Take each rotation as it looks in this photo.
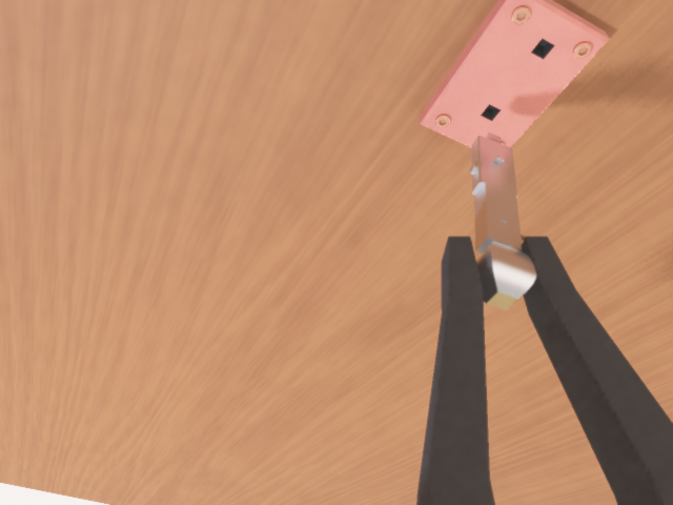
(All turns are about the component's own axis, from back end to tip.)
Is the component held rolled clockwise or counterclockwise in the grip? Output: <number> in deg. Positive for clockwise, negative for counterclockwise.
17.8
